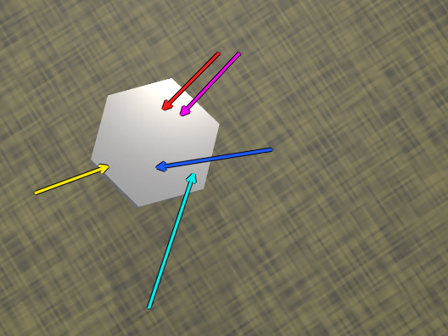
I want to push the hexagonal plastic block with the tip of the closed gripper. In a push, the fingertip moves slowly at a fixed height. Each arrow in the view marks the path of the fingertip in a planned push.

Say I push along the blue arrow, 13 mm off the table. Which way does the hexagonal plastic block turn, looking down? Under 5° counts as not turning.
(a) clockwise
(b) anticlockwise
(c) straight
a
